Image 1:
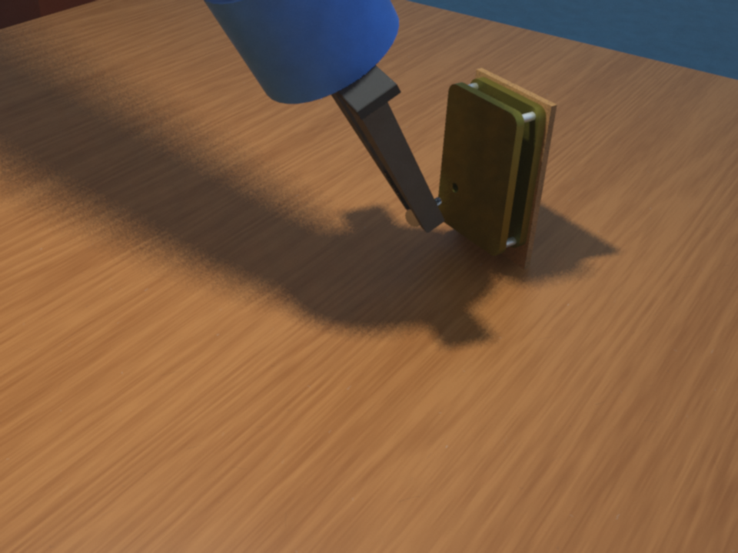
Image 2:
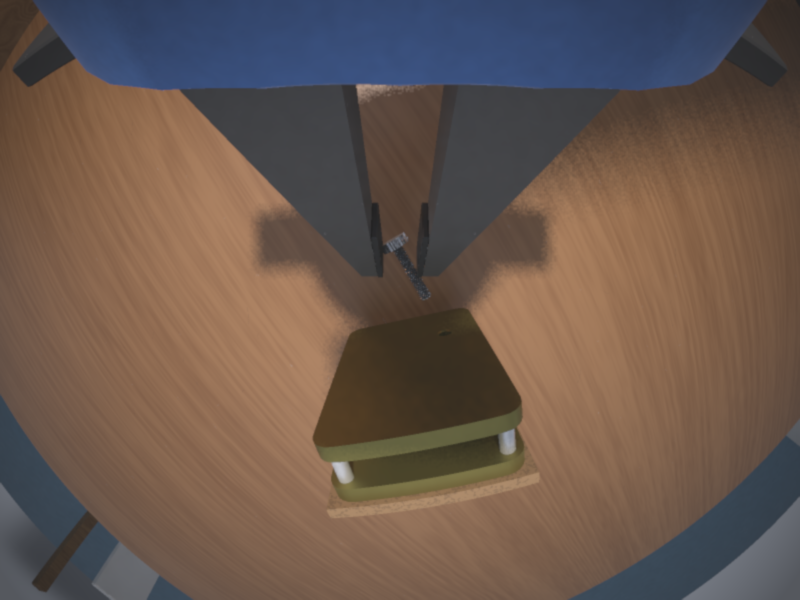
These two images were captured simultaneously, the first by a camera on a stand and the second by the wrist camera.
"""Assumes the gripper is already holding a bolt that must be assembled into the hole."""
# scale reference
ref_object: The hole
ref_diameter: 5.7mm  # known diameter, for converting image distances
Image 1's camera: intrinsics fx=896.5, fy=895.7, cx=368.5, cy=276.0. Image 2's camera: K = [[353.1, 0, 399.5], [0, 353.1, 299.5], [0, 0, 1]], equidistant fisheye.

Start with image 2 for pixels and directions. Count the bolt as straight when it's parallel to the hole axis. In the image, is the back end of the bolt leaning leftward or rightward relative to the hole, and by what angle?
Leftward, 18°
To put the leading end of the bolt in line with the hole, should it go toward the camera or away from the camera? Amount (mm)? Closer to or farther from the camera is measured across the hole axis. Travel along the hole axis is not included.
2 mm toward
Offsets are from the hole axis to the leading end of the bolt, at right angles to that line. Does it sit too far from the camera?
Yes.
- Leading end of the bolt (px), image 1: (438, 200)
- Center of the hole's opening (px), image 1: (454, 187)
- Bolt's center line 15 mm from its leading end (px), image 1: (425, 209)
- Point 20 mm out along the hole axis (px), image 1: (430, 195)
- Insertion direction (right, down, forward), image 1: [0.82, -0.29, 0.50]
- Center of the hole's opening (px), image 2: (444, 332)
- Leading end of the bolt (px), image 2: (426, 297)
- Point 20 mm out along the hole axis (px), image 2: (436, 289)
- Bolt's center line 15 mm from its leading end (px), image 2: (409, 267)
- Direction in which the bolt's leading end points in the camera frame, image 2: [0.51, 0.83, 0.23]
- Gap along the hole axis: 17 mm
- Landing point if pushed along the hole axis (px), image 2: (433, 333)
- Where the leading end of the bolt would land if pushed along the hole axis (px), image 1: (459, 193)
